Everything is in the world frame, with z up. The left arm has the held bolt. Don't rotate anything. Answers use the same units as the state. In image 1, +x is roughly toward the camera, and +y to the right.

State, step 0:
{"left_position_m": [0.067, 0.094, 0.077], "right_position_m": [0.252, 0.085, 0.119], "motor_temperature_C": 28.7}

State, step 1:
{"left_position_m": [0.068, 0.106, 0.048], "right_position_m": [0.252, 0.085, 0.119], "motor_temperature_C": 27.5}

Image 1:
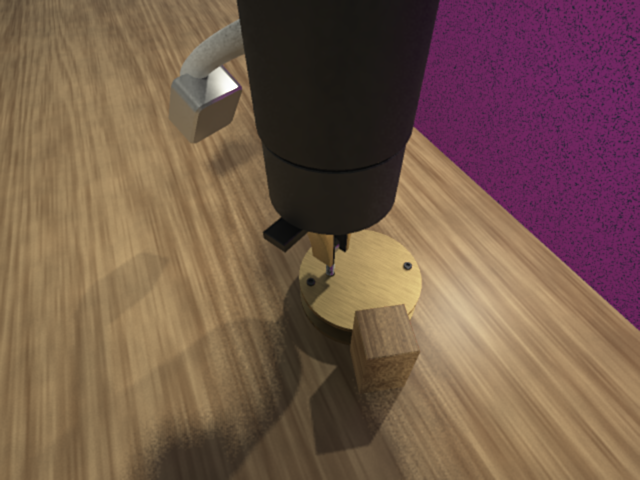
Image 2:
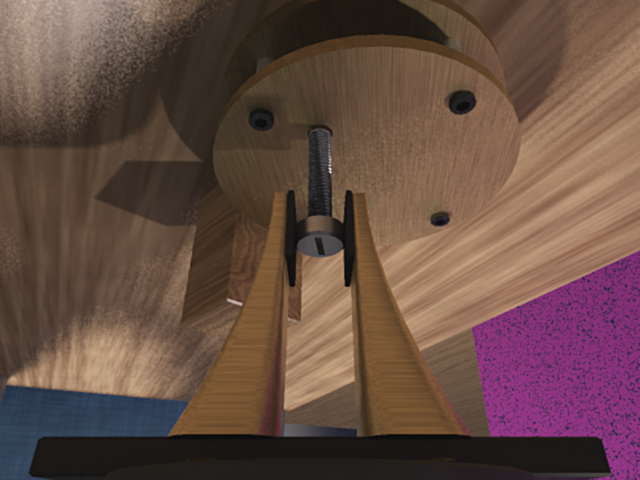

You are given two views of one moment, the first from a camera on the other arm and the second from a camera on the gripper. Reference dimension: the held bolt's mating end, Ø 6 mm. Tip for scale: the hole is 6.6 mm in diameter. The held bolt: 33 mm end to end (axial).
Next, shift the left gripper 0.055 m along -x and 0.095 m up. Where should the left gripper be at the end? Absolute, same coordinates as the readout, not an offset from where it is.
[0.013, 0.106, 0.143]
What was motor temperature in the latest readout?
27.5 C
